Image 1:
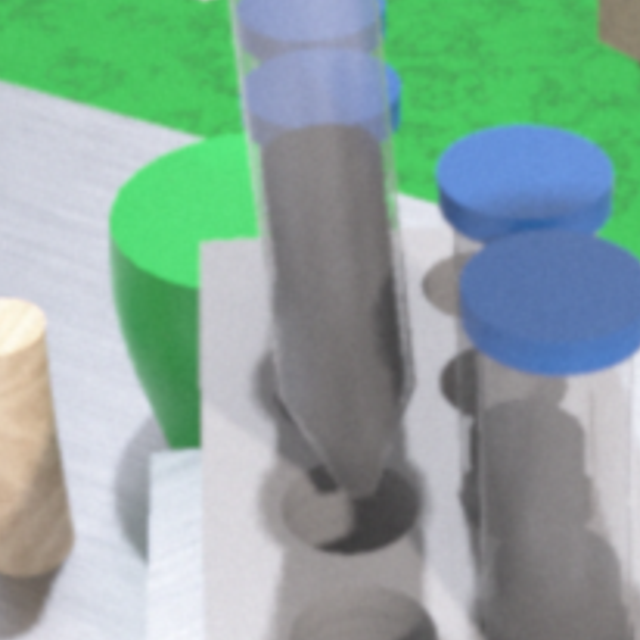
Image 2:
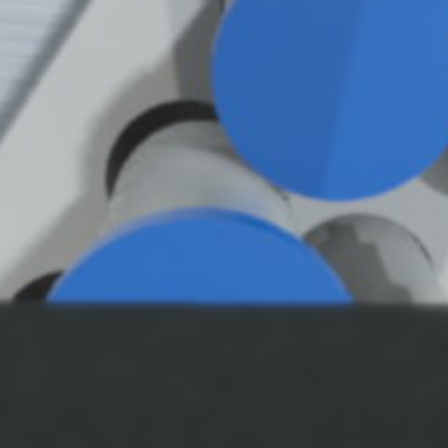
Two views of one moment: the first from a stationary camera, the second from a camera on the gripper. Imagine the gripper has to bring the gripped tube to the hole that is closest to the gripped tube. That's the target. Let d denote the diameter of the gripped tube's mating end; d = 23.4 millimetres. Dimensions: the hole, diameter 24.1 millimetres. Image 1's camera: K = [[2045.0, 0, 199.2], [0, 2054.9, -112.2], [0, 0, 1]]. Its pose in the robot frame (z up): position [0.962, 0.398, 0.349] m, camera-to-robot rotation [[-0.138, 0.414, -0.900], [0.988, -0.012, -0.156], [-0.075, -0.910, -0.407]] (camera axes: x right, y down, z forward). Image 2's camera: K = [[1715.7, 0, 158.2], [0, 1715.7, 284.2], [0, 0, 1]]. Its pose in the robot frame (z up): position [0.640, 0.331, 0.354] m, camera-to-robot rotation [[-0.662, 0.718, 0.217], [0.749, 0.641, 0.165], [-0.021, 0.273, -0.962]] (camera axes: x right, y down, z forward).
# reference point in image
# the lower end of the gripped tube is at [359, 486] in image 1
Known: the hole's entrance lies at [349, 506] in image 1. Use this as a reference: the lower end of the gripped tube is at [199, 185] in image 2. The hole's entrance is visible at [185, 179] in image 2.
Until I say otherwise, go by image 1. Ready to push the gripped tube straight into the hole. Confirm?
No. Tilt the gripped tube's tail end 2.8° to the right and 3.6° toward the viewer, pivoting on its tip. Shift the gripped tube 2 mm to the left and 1 mm toward the viewer. Then slide it straight in.
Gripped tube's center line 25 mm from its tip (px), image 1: [345, 364]
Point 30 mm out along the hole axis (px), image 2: [184, 228]
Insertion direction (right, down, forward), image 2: [0.02, -0.27, 0.96]
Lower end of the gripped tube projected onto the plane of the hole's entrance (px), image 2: [199, 180]
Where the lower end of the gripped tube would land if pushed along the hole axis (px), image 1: [359, 501]
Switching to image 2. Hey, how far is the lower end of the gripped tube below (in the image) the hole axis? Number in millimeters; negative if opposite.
0
